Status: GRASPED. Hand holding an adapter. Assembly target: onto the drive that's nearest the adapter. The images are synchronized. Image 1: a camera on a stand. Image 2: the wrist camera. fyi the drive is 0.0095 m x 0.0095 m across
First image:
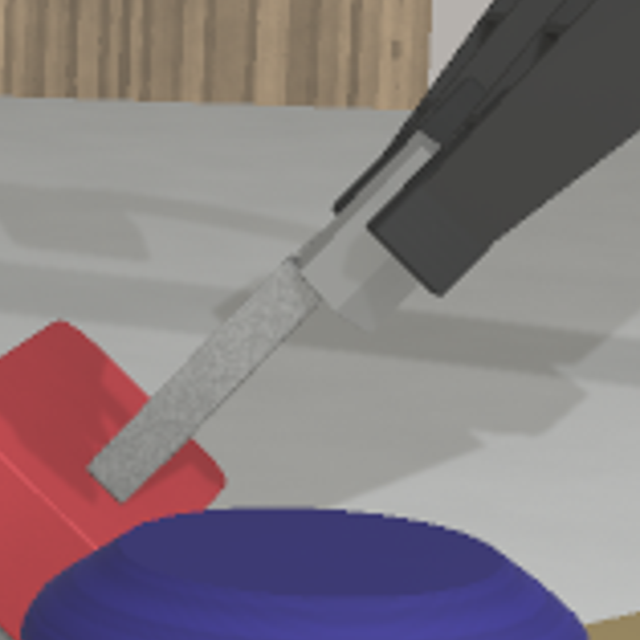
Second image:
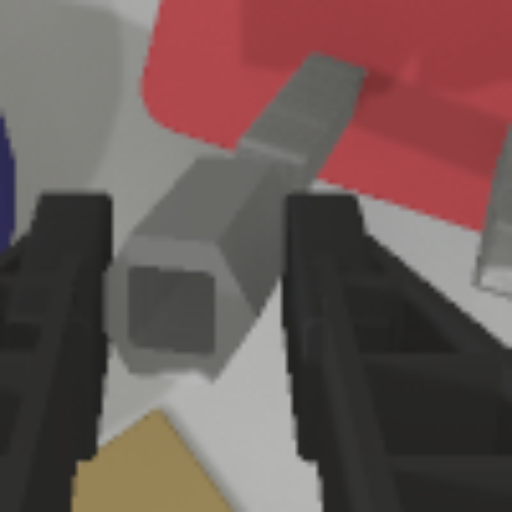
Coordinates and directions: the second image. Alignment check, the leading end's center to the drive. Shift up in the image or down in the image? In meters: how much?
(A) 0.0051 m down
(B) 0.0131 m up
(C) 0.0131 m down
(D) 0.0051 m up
D

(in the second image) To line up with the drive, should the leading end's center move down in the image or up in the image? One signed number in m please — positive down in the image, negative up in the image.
-0.0051

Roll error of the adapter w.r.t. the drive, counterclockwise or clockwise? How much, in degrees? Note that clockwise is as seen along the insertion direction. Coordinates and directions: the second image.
Counterclockwise, 14°

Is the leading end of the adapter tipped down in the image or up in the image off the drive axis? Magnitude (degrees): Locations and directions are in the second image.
0°
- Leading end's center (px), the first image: [333, 295]
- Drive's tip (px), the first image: [309, 273]
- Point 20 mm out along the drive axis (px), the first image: [386, 193]
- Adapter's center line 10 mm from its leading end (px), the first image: [372, 255]
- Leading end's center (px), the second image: [235, 219]
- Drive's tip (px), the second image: [263, 183]
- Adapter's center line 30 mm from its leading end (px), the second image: [174, 306]
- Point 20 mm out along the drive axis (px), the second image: [227, 234]
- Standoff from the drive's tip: 0.0005 m
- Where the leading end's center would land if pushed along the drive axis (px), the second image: [236, 218]
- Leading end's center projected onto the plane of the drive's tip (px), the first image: [331, 298]
